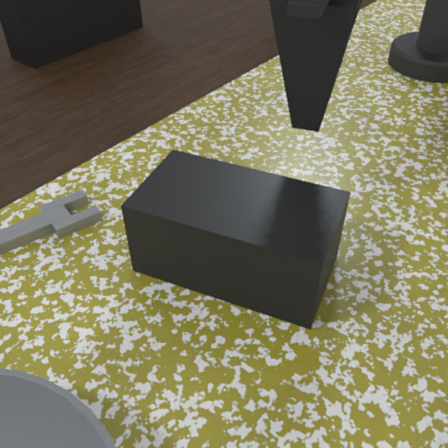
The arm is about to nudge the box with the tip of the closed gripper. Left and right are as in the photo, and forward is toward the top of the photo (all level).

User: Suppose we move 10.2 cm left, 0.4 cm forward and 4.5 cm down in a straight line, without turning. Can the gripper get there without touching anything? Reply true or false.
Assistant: false
